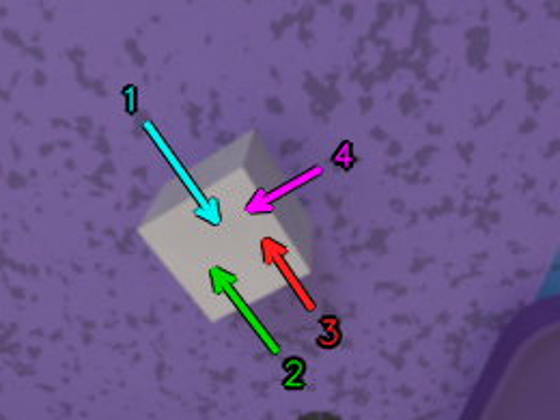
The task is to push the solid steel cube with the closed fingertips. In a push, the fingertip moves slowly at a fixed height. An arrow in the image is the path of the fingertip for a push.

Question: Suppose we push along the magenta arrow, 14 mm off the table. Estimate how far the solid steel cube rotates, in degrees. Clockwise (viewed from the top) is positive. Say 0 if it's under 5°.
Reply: 0
